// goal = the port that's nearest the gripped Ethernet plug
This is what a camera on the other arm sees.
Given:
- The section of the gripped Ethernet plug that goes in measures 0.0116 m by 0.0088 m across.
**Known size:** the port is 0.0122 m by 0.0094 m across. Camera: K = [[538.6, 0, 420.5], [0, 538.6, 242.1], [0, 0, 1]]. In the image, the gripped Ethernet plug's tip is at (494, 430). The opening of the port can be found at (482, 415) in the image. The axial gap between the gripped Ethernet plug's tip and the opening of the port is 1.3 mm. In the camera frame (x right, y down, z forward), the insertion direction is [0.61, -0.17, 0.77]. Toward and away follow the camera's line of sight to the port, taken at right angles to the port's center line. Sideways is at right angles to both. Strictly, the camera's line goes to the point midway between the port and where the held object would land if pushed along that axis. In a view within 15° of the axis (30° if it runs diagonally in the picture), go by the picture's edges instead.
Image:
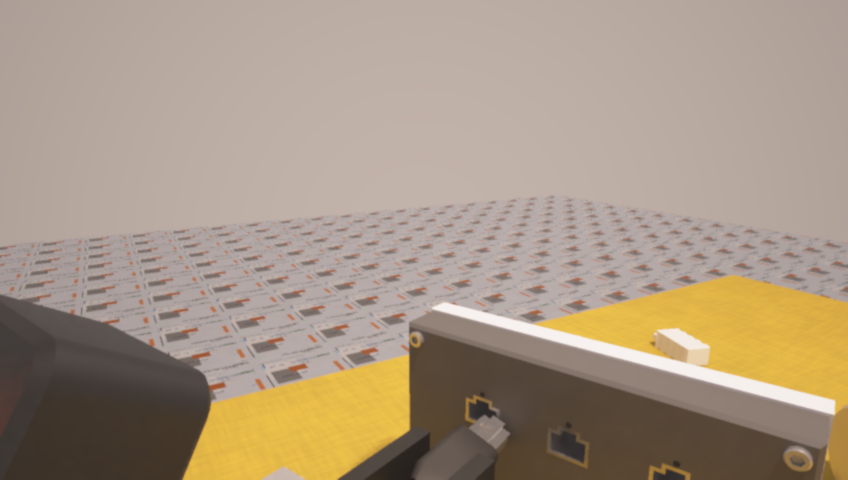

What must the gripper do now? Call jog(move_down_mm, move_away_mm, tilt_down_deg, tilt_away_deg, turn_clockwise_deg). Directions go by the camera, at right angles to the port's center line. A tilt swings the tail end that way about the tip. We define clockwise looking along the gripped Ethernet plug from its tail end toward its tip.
jog(-7.0, 1.3, -2, 2, -20)

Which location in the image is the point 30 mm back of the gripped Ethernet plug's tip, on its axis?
(451, 472)

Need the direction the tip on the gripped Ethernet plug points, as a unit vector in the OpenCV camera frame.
[0.58, -0.17, 0.80]

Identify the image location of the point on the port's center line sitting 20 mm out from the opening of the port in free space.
(451, 439)

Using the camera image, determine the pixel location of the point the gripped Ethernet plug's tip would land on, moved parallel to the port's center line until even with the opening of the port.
(496, 428)
